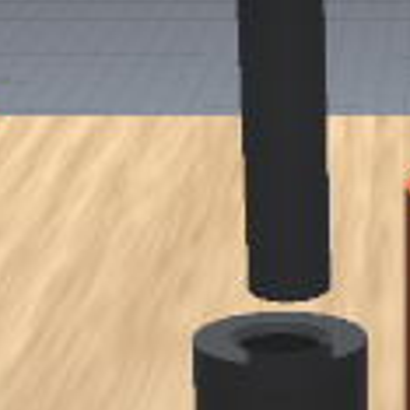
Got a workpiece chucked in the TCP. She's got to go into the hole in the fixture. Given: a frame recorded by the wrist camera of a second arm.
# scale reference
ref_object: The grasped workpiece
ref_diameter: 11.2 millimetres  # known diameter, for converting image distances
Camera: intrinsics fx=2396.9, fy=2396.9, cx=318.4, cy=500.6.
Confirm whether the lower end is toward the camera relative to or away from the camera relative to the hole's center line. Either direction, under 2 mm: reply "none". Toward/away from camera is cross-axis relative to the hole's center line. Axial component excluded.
none
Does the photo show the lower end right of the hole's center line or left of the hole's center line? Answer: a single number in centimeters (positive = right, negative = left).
0.14
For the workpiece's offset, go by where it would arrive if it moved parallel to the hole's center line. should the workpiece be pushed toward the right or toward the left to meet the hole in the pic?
toward the left
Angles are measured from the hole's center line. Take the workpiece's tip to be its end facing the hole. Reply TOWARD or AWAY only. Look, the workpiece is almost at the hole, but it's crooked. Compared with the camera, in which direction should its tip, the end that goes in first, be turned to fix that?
TOWARD
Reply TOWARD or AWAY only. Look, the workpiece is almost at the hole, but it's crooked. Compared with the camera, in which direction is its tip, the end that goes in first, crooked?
AWAY
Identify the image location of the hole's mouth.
[279, 337]
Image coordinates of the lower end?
[289, 286]
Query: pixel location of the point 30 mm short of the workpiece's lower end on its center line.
[282, 69]
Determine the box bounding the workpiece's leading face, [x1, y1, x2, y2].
[247, 271, 330, 302]
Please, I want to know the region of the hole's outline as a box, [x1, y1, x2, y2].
[237, 324, 321, 350]
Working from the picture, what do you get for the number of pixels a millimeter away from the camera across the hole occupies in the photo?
2.3
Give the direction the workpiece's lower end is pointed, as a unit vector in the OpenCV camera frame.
[0.02, 0.89, 0.45]
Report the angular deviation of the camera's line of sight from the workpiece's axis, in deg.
68 degrees
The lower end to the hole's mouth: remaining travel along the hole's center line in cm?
0.72 cm
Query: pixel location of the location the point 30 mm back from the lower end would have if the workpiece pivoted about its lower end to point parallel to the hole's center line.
[285, 63]
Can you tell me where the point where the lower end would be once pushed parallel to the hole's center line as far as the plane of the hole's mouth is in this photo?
[290, 337]
